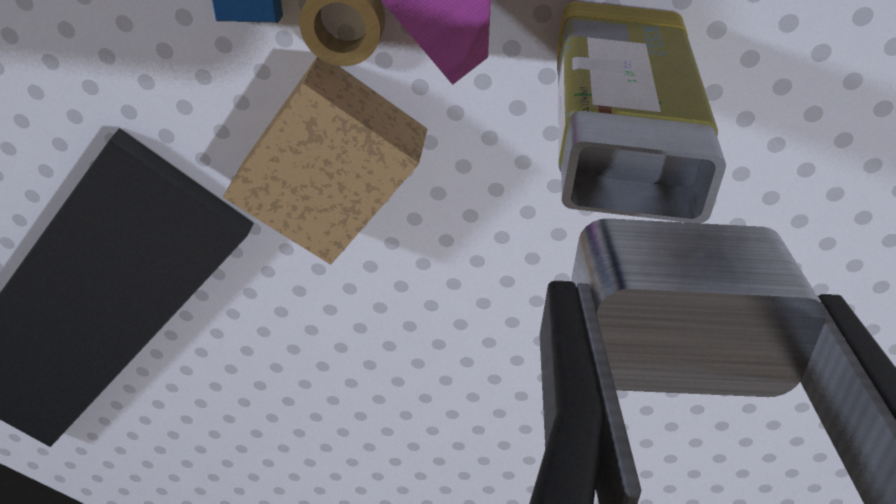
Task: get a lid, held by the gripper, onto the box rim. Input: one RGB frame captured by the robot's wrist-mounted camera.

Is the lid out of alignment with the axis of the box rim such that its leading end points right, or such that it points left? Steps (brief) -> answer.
Leading end at (672, 270)
10 mm back along its center line: (687, 306)
If it were straight, that would be at (679, 309)
The difference has a component of 7.8 px right
At about 6.5 px/mm, that's 7.8 / 6.5 = 1.2 mm
Its back end leans asin(1.2 / 10) = 7° that way, so its leading end points left
Answer: Left
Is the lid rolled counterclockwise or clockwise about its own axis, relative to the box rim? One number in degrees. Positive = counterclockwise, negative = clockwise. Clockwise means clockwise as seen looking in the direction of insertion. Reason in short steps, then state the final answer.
Across its leading end, its midline runs from (573, 265) to (770, 275)
Matched to the box rim, that would run from (573, 265) to (770, 276)
So it's rolled about 0°
Answer: 0
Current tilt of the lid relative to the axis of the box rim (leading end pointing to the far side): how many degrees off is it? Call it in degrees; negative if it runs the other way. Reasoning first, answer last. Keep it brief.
If it were straight, the lid would be seen about 38° from end-on
It's seen about 38° from end-on
Its back end leans 38 - 38 = 0°
Answer: 0
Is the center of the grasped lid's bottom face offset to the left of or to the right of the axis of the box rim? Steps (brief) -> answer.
Leading end at (672, 270), box rim at (641, 183)
Gap along the axis ≈ 29.4 mm
Pushed straight on, it lands at (655, 179)
Its miss has a component of 14.4 px right
Scale that way ≈ 5.23 px/mm
Offset = 14.4 / 5.23 = 2.8 mm
Answer: Right
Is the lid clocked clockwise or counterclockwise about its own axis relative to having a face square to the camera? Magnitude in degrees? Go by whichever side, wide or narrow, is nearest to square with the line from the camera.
Clockwise, 30°
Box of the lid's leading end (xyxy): [569, 217, 780, 319]
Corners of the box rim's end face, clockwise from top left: (572, 139), (729, 157), (707, 225), (559, 207)
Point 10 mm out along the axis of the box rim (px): (646, 211)
